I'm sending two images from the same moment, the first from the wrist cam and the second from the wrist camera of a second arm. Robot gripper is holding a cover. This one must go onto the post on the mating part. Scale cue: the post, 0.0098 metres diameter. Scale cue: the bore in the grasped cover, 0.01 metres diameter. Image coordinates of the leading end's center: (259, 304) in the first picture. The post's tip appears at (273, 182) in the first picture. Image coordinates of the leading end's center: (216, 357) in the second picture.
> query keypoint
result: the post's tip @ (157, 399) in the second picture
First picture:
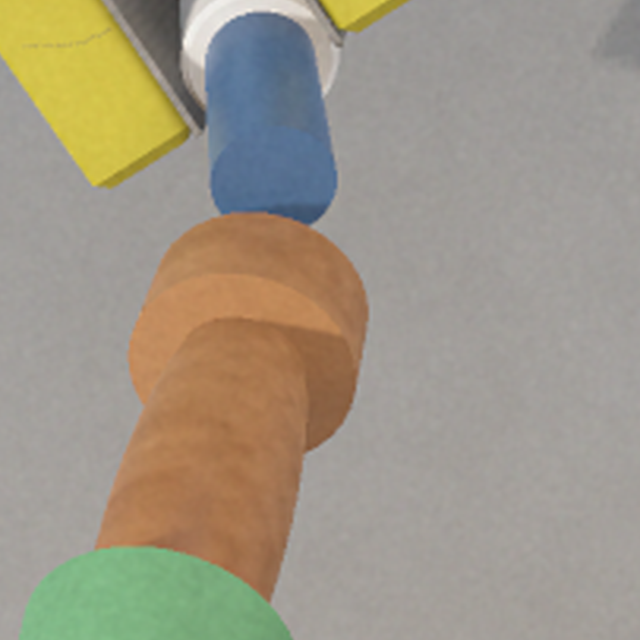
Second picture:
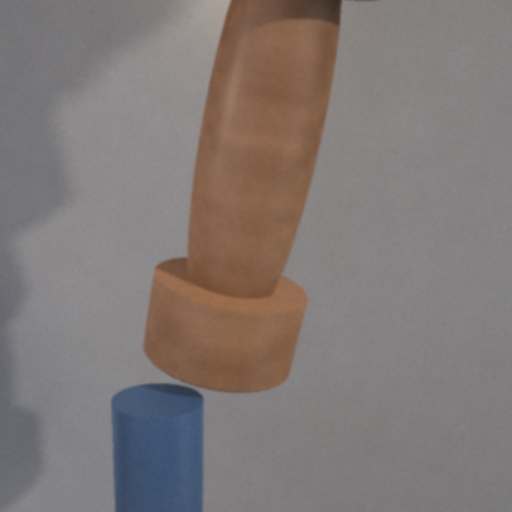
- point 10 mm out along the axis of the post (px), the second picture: (156, 307)
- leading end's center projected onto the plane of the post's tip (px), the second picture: (216, 375)
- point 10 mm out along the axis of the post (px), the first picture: (281, 250)
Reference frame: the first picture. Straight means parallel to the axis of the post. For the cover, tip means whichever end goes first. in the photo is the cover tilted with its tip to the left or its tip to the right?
right
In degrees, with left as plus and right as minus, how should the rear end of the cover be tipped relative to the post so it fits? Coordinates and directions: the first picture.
-12°
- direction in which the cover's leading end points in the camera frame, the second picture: [-0.16, 0.91, 0.38]
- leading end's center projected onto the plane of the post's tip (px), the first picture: (258, 289)
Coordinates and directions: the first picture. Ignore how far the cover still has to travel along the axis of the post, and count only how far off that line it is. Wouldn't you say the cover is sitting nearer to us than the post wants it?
No
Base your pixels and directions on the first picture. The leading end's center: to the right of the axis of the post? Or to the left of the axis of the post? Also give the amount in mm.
2 mm left
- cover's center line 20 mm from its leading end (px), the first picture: (214, 460)
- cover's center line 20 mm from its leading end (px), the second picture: (250, 185)
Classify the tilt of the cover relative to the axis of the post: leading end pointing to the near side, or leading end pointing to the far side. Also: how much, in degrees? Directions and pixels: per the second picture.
7° to the far side
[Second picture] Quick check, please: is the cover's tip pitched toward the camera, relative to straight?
No
